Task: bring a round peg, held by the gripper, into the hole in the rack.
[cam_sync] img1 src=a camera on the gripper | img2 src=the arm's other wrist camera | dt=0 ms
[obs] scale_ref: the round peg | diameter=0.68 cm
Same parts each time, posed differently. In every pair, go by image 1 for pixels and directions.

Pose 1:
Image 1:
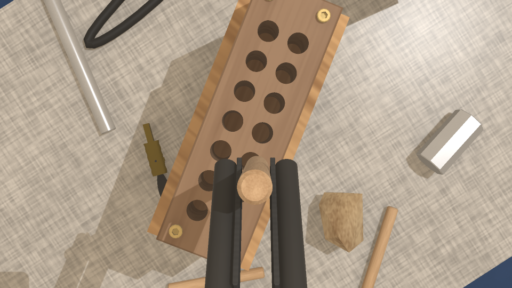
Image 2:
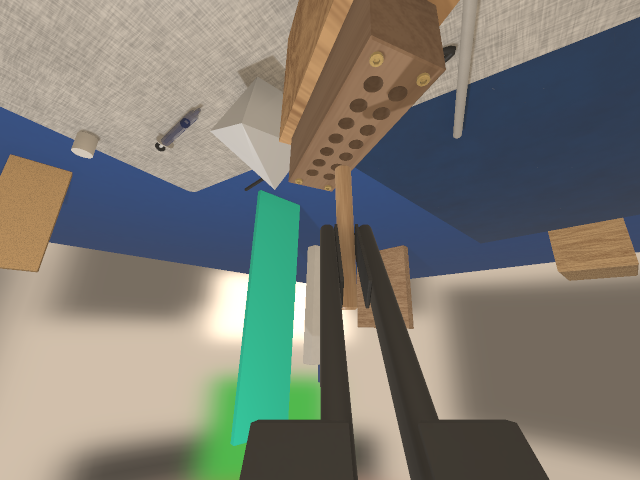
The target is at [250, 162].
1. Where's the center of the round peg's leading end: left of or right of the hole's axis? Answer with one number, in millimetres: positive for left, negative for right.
-1.6

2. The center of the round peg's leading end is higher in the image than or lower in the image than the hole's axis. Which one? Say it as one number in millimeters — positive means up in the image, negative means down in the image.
0.2

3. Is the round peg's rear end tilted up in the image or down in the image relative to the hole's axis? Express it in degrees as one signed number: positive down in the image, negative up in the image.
0
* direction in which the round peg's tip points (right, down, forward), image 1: [0.01, -0.02, 1.00]

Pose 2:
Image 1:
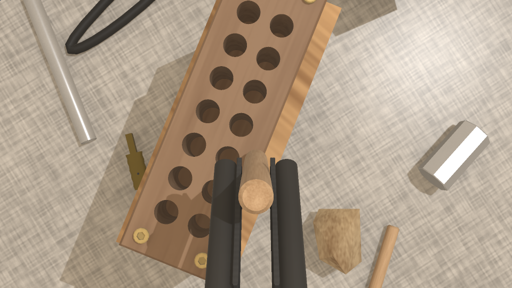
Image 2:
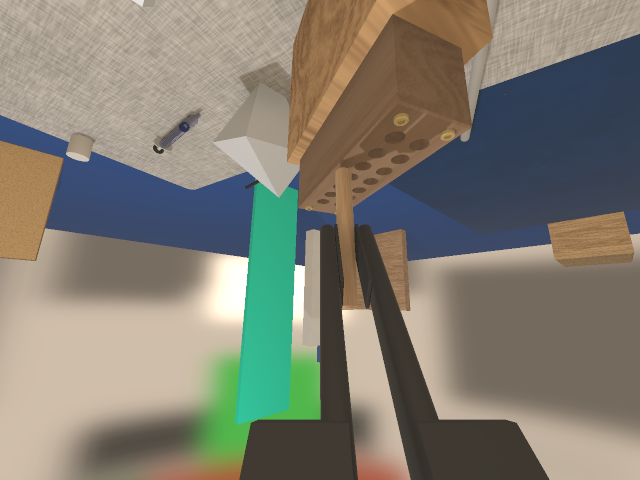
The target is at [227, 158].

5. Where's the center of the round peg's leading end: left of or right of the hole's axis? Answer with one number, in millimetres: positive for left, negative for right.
-8.8

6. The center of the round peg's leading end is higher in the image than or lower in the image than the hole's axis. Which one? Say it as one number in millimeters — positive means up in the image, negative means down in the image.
-0.6

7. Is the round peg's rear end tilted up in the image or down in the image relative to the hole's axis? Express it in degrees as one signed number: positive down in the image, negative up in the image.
7
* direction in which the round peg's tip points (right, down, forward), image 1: [0.00, -0.09, 1.00]

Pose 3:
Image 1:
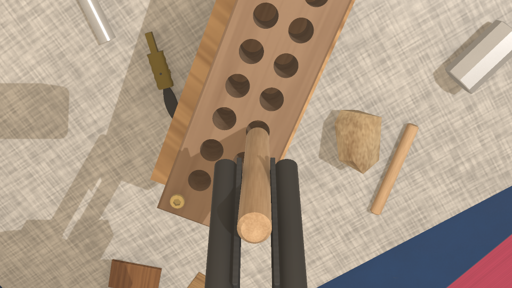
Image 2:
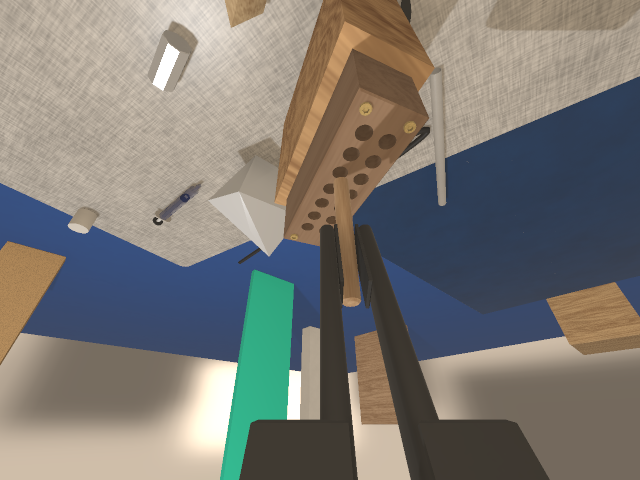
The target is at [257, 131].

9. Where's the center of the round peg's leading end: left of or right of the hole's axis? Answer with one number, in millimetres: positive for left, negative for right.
0.0

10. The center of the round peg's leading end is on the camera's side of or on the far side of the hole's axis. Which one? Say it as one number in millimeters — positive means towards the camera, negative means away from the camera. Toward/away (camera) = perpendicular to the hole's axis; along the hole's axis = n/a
0.0

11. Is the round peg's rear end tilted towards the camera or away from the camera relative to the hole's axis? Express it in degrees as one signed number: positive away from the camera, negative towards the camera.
0
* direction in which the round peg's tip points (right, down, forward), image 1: [0.01, -0.32, 0.95]

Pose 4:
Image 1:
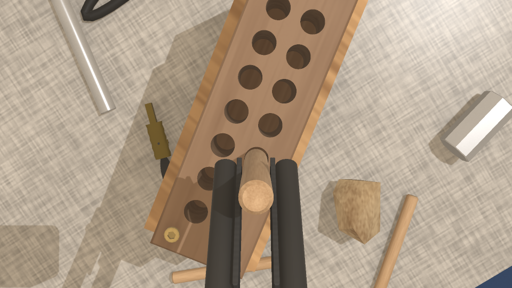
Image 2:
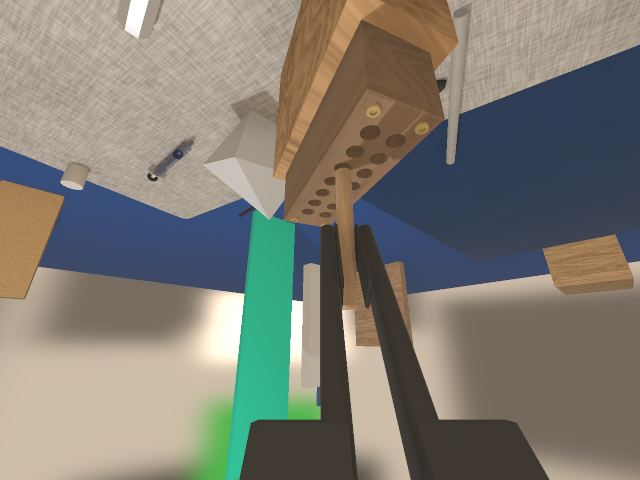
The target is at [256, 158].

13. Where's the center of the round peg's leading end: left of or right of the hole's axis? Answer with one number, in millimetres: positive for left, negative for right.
0.2

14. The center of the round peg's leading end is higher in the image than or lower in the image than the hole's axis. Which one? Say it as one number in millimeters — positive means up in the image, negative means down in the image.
-0.1

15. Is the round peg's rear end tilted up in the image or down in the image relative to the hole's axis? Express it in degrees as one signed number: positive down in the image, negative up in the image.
0
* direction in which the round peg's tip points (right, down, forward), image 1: [0.00, -0.09, 1.00]

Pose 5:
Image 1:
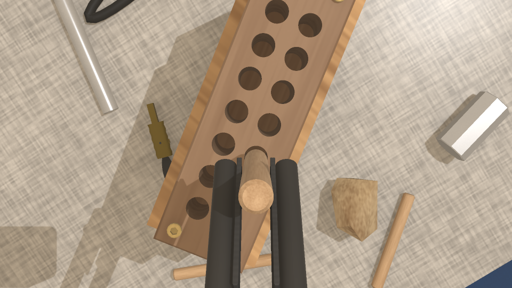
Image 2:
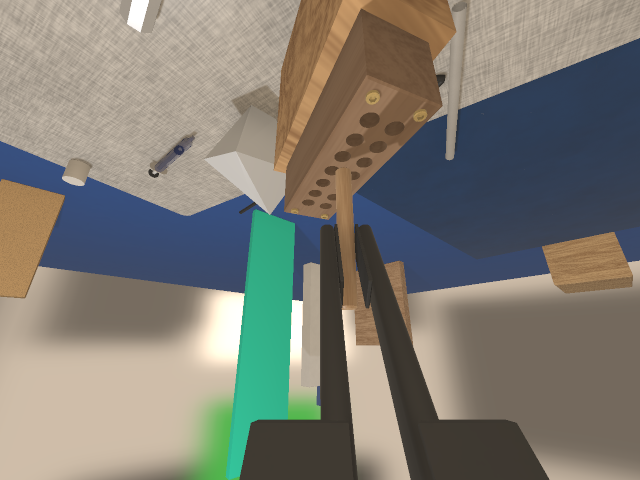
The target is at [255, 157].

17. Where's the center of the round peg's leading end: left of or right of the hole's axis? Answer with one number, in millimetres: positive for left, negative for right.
0.0

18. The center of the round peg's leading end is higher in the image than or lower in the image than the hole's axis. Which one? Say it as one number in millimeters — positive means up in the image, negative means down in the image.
0.0

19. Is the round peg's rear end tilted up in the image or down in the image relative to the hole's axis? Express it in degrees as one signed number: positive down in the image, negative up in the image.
0
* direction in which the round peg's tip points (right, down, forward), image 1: [0.00, -0.09, 1.00]

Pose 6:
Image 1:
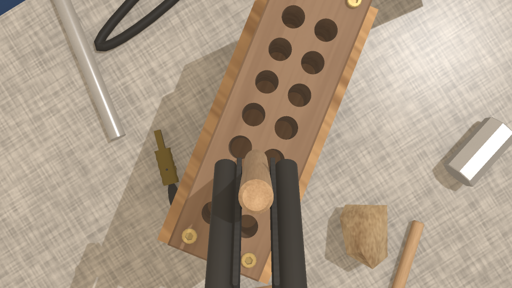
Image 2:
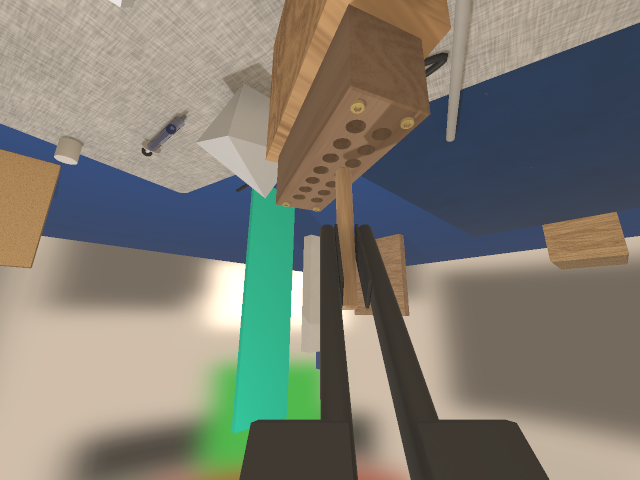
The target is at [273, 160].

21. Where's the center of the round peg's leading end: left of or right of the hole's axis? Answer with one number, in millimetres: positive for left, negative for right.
5.4

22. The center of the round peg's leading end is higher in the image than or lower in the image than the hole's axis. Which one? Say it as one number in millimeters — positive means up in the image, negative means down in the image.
0.2

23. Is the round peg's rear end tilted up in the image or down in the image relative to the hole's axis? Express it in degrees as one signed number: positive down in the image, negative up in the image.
6
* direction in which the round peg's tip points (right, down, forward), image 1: [0.00, -0.09, 1.00]
